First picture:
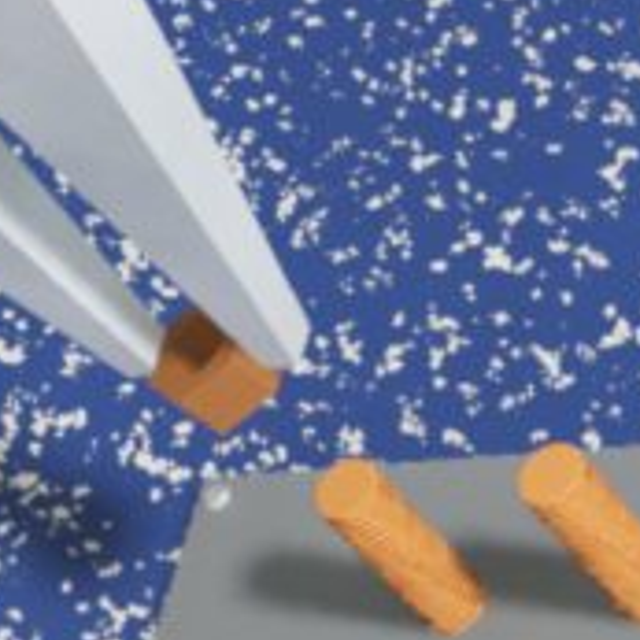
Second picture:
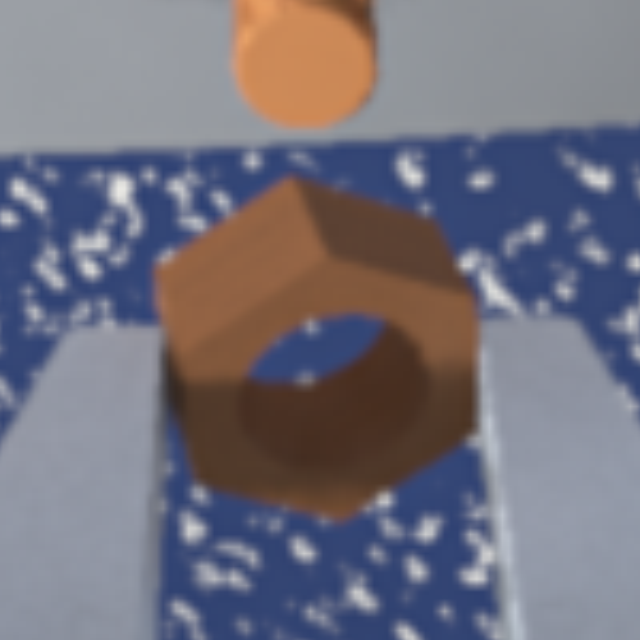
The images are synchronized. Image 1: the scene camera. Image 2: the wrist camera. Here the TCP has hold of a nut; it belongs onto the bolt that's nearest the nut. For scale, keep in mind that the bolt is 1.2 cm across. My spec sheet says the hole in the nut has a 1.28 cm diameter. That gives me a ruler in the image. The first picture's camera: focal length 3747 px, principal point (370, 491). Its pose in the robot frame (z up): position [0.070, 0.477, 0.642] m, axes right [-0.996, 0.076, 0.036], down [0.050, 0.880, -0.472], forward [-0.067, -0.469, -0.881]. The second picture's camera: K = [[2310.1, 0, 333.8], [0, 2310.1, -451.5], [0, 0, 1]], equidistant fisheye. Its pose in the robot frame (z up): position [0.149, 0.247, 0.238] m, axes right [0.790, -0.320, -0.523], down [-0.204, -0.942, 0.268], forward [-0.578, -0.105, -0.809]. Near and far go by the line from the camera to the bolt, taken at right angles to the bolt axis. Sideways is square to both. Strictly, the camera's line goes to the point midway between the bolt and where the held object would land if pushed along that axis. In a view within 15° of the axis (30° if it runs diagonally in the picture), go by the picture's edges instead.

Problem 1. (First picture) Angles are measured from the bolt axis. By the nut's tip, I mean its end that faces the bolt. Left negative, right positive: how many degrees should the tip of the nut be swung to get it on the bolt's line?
-8°

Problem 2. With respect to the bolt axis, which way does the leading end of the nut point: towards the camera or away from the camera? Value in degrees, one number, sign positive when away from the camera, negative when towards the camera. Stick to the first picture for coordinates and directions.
-10

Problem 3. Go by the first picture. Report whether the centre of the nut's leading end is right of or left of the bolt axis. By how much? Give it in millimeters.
0.4 mm right
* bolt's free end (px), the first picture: (344, 487)
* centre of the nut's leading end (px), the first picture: (243, 376)
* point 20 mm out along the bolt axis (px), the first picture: (282, 422)
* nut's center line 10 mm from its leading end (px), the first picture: (199, 343)
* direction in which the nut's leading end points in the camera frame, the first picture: [0.66, 0.51, 0.55]
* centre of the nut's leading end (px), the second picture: (299, 307)
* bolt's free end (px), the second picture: (306, 70)
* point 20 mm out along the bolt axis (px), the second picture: (308, 204)
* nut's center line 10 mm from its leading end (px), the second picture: (334, 393)
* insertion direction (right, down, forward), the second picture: [-0.02, -0.28, 0.96]
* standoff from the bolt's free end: 33.2 mm
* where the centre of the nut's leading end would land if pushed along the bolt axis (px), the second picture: (297, 70)
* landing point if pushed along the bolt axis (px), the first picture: (348, 487)

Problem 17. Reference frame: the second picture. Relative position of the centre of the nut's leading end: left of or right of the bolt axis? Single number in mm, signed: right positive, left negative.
-0.7
